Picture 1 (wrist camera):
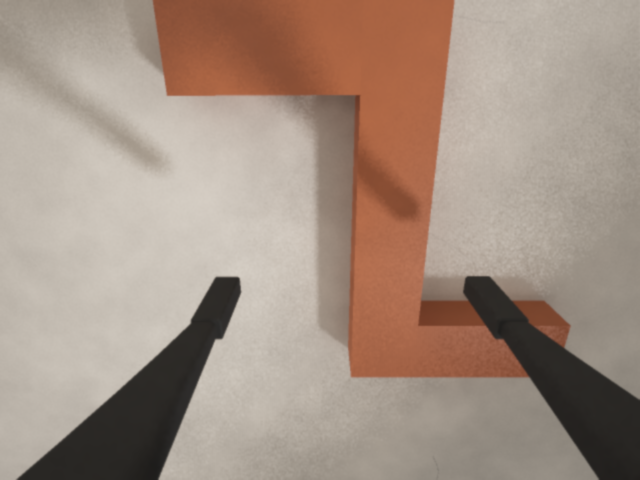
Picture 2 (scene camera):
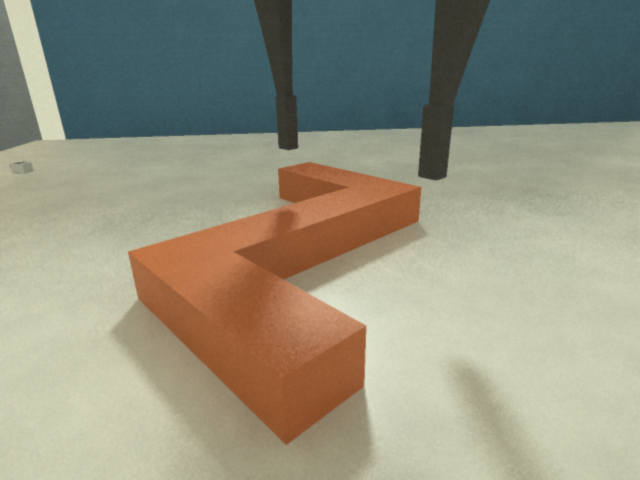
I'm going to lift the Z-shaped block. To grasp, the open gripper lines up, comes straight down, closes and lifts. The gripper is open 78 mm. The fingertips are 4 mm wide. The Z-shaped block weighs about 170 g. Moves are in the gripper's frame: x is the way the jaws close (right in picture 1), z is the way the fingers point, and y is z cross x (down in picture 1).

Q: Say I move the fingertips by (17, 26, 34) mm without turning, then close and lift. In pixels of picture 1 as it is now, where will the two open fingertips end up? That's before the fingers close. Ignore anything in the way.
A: (298, 297) and (467, 297)

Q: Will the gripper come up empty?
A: No.

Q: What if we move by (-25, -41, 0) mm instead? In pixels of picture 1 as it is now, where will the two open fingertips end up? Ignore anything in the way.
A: (148, 169) and (400, 167)
